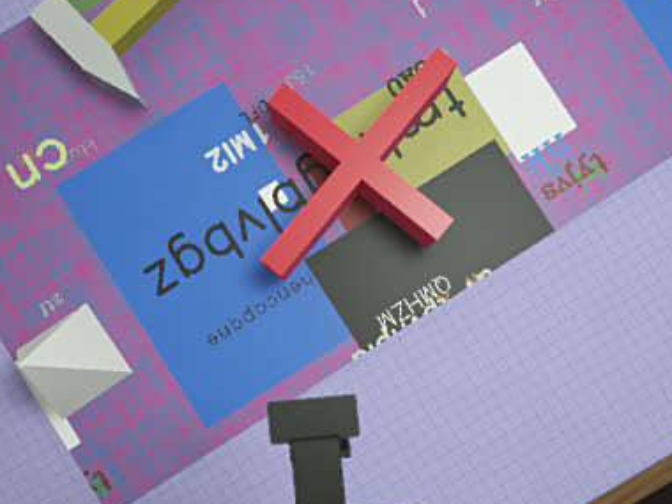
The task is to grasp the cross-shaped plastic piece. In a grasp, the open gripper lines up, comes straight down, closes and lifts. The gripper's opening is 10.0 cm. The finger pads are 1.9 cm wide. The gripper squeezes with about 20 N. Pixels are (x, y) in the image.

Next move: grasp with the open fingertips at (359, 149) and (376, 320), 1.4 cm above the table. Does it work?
No.
